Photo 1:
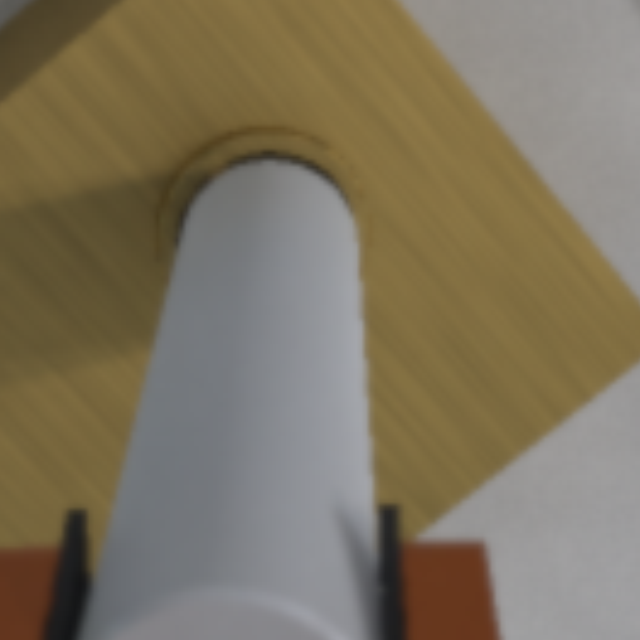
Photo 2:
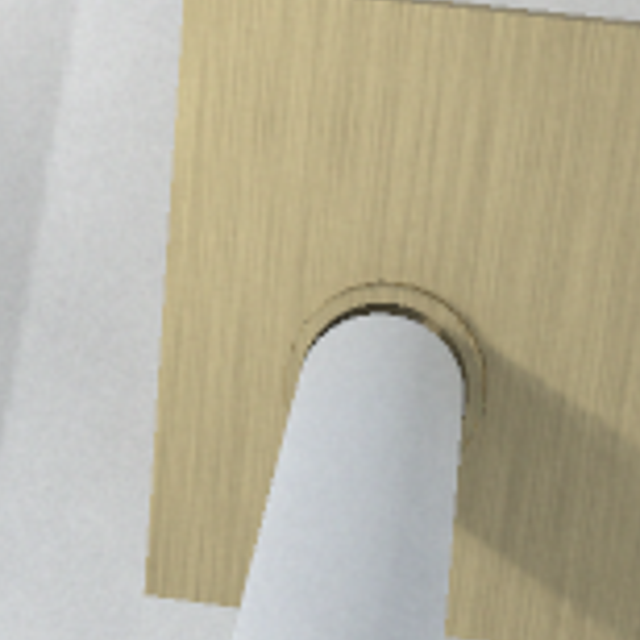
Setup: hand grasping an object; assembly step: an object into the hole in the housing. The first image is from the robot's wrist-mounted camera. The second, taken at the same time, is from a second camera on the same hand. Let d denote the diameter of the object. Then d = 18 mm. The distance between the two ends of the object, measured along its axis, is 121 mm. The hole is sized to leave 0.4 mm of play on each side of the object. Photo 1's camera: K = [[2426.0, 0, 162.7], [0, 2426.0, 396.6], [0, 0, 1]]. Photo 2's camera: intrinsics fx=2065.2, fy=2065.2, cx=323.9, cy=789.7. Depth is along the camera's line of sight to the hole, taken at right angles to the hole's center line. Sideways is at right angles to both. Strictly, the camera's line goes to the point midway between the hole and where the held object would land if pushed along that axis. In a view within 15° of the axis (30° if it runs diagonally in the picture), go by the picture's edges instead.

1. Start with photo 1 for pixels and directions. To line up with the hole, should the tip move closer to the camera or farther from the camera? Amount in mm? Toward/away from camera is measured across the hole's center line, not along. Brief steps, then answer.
Photo 1: tip at [269, 247], hole at [265, 238]
Photo 2: tip at [380, 393], hole at [383, 389]
Let g be the gap along the axis, d the offset away from photo 1's camera, and s the offset to the right in photo 1
s ≈ -0.1 mm
In photo 1 it looks 1.0 mm out along the axis: 0.35 g + 0.93 d = 1.0
In photo 2 it looks 0.6 mm out along the axis: 0.22 g - 0.96 d + 0.19 s = 0.6
Solving: g = 2.8 mm, d = 0.0 mm
Answer: 0.0 mm
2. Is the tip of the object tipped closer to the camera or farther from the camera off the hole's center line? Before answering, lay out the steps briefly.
Tip at [269, 247]
50 mm back along its center line: [256, 383]
If it were straight, that would be at [364, 442]
The difference has a component of 93.7 px closer to the camera
At about 10.98 px/mm, that's 93.7 / 10.98 = 8.5 mm
Its tail end leans asin(8.5 / 50) = 10° that way, so its tip points farther from the camera
Answer: Farther
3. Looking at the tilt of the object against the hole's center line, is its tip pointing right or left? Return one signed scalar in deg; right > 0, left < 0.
7
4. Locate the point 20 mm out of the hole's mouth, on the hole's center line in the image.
[298, 305]
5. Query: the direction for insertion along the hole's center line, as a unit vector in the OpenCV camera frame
[-0.12, -0.38, 0.92]
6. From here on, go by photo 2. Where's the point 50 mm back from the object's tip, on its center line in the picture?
[343, 613]
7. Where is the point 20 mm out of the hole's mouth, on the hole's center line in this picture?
[360, 426]
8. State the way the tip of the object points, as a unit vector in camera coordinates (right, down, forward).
[0.09, -0.55, 0.83]
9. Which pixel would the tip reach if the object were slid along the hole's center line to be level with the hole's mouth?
[383, 389]
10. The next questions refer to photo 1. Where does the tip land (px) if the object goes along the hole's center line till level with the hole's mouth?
[265, 238]
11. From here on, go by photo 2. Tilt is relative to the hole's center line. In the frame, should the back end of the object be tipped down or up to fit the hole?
up
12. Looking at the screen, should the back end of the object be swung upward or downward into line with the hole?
upward
